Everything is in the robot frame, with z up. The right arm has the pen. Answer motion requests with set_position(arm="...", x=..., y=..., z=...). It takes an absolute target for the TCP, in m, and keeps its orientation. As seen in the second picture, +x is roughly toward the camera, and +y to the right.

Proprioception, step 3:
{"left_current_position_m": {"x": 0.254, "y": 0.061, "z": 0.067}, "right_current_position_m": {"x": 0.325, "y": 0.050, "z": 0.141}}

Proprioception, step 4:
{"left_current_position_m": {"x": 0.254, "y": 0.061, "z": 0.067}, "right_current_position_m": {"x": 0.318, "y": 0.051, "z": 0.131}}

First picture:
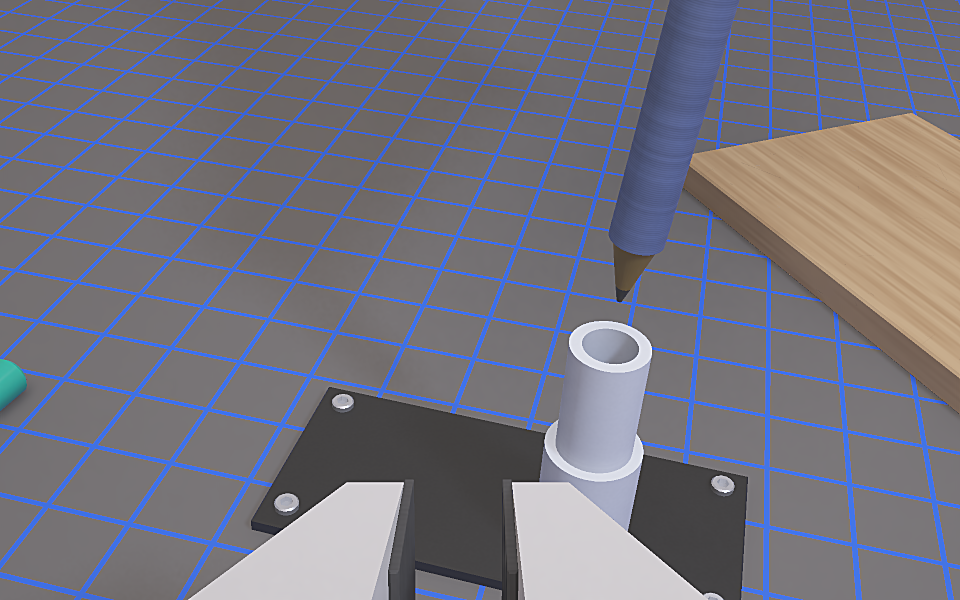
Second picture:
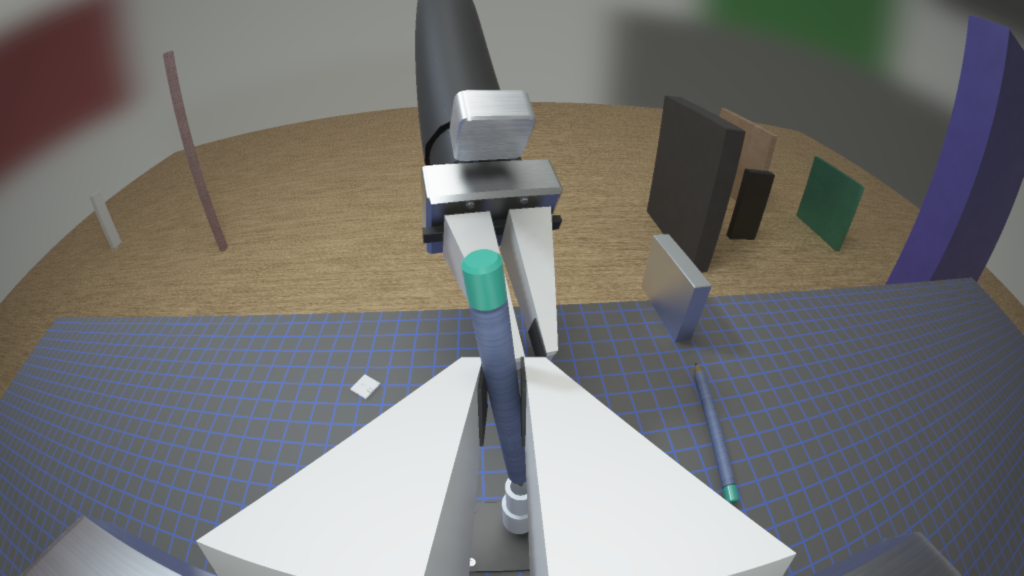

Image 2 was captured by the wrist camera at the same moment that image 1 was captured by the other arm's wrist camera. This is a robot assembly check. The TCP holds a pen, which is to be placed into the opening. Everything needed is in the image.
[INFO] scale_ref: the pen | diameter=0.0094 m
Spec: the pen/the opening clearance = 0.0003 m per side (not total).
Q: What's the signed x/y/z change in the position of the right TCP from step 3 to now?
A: {"x": -0.007, "y": 0.001, "z": -0.010}
